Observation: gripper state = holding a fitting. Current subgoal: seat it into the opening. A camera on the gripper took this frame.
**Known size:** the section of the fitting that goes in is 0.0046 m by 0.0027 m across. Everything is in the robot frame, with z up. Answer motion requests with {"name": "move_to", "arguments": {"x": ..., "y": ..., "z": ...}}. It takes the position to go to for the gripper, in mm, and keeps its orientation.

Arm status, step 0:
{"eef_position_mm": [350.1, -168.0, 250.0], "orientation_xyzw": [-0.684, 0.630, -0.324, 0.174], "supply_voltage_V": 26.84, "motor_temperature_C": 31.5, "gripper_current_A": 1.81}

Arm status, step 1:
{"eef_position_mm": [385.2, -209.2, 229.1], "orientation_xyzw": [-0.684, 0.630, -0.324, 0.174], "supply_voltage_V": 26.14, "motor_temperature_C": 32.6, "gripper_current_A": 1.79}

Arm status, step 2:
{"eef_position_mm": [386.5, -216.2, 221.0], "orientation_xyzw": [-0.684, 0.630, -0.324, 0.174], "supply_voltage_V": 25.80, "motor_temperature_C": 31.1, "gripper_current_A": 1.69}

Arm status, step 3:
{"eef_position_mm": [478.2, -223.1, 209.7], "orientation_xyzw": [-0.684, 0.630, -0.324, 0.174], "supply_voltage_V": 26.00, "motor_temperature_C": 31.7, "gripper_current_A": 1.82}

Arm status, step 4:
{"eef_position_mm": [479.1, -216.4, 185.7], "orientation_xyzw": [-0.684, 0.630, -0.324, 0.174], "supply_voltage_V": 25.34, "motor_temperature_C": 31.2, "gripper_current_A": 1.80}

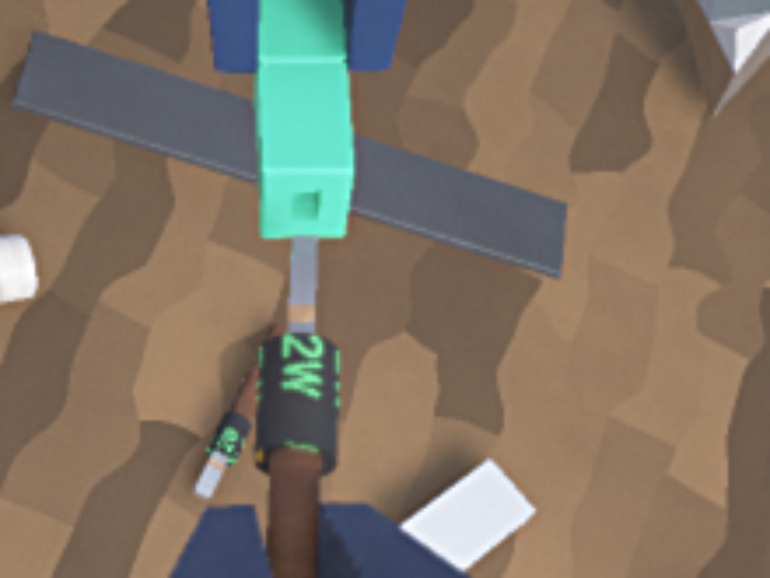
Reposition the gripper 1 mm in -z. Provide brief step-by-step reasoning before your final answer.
Now at [479.1, -216.4, 185.7]
Move by [0.0, 0.0, -1.0]
x: 479.1 + 0.0 = 479.1
y: -216.4 + 0.0 = -216.4
z: 185.7 - 1.0 = 184.7
=> {"name": "move_to", "arguments": {"x": 479.1, "y": -216.4, "z": 184.7}}
